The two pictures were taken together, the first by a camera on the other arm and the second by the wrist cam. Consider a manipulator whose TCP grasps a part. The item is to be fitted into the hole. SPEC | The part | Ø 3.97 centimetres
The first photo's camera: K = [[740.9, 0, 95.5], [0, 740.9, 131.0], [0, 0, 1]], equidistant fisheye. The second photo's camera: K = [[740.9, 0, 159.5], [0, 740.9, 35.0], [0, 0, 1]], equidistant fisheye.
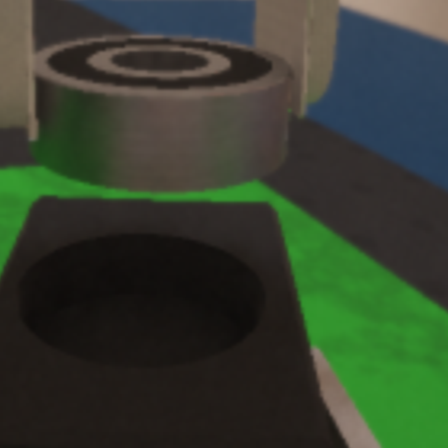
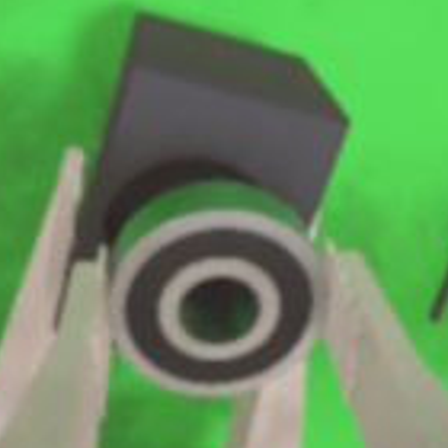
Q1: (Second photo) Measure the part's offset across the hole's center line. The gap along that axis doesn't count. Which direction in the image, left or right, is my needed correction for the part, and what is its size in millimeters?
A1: Left, 4.0 mm
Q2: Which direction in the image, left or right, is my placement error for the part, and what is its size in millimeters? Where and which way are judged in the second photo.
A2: Right, 4.0 mm
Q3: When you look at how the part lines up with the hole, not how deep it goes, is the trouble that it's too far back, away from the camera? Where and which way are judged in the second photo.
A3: No
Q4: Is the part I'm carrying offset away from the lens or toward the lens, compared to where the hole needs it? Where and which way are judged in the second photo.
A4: It's offset toward the lens.
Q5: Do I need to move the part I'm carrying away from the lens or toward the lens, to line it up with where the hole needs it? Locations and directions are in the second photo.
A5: I need to move it away from the lens.
